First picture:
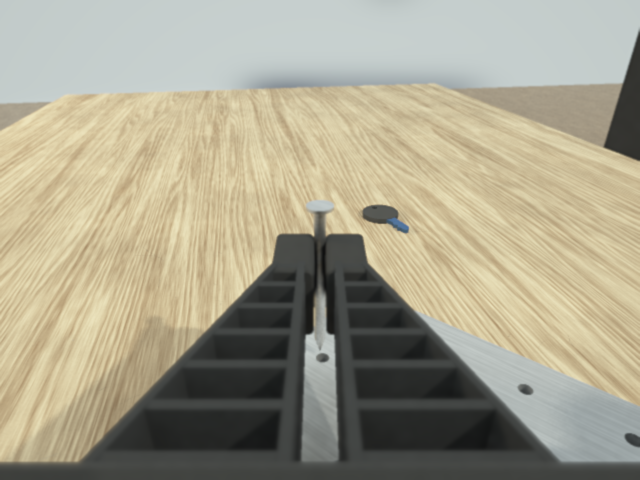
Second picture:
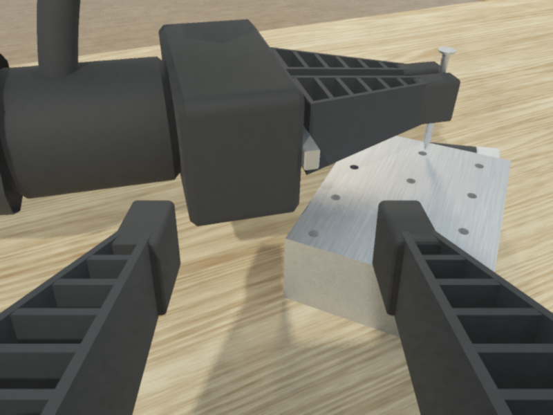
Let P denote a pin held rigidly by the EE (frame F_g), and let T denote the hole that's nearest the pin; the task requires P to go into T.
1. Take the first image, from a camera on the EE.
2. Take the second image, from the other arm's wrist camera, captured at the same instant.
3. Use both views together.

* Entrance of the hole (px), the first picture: [322, 357]
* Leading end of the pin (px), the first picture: [319, 350]
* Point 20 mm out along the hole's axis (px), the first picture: [322, 308]
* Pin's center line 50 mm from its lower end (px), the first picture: [319, 210]
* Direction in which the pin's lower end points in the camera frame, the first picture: [0.00, 0.88, 0.47]
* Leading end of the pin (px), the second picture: [425, 148]
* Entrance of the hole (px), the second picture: [422, 153]
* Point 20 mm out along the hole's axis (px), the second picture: [430, 118]
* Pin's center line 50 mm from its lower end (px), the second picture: [446, 53]
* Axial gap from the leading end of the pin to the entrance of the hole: 2.0 mm
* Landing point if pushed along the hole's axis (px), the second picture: [424, 152]
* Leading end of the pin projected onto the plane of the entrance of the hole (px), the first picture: [319, 354]
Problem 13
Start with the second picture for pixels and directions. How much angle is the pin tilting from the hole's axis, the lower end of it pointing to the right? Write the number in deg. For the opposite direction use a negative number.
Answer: 0
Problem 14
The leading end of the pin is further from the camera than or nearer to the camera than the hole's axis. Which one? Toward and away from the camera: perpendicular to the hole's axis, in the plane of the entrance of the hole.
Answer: Further
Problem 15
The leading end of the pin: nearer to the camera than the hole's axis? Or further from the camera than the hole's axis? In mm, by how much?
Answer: Further, 1.5 mm
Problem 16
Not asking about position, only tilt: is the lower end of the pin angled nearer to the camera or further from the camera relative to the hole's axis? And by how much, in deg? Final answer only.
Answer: 0°
